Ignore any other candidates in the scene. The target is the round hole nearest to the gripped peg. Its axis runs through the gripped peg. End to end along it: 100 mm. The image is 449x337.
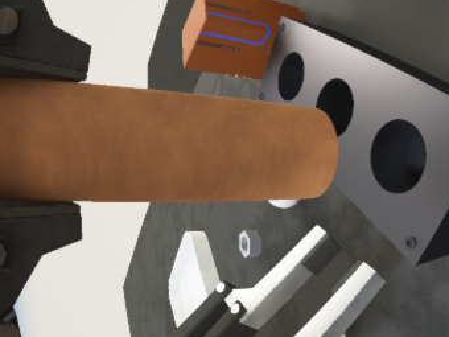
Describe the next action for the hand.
It's lined up and straight, so guide it straight in.
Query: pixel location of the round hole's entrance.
(396, 156)
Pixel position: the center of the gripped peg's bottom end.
(309, 153)
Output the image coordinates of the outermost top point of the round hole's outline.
(397, 119)
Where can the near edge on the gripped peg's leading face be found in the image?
(338, 154)
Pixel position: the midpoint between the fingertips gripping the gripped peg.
(66, 141)
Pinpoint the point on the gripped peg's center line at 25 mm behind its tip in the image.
(221, 149)
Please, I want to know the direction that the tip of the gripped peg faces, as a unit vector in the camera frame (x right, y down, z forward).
[0.82, 0.05, 0.57]
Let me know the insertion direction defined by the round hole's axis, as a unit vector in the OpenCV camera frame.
[0.82, 0.06, 0.57]
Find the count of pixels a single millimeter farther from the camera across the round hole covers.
2.3
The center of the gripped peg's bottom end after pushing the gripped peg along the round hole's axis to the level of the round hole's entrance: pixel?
(396, 156)
